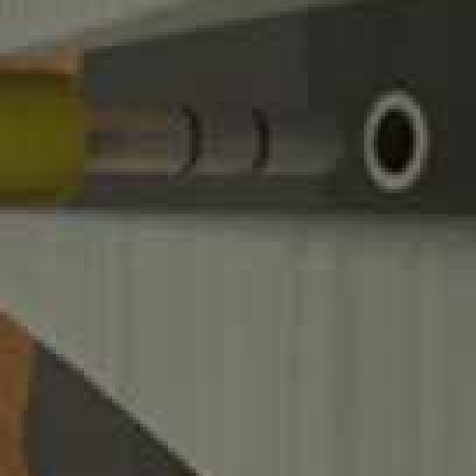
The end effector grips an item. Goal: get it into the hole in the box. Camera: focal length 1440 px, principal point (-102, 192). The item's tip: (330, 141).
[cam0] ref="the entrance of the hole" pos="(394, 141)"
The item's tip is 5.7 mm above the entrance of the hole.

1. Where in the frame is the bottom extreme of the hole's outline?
(394, 175)
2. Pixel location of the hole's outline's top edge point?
(395, 107)
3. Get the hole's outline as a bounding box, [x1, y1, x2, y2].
[373, 107, 417, 175]
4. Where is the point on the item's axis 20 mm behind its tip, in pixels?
(152, 139)
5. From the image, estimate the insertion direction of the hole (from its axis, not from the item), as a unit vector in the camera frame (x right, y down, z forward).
[0.95, 0.00, 0.31]
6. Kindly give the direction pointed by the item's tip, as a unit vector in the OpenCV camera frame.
[0.95, 0.00, 0.31]
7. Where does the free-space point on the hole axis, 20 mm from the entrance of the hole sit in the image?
(219, 139)
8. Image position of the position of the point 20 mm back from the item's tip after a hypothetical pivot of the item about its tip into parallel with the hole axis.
(152, 139)
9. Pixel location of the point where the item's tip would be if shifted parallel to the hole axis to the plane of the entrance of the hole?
(377, 142)
